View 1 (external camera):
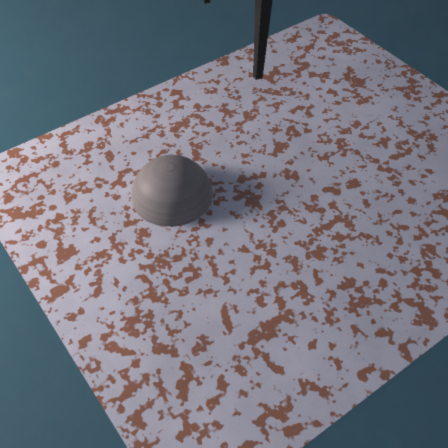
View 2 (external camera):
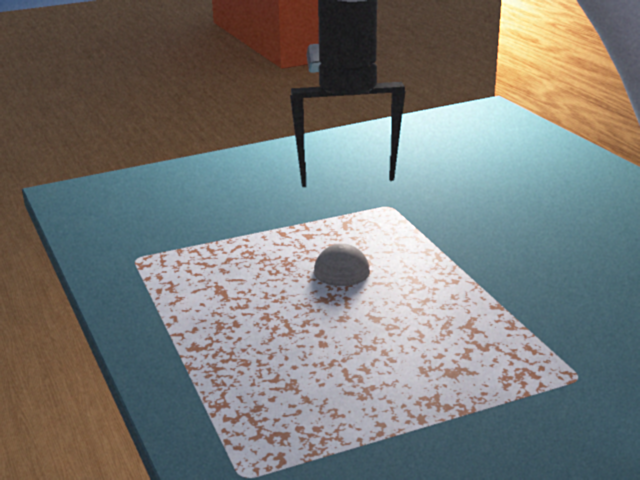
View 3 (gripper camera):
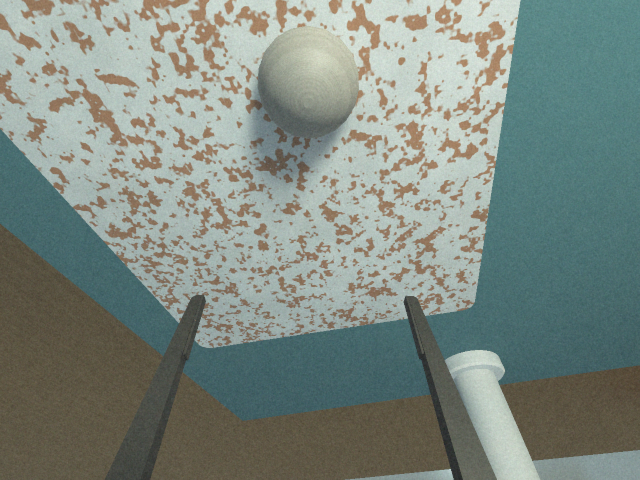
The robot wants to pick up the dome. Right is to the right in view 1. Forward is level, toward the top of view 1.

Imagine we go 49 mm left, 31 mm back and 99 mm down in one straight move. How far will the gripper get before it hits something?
All the way
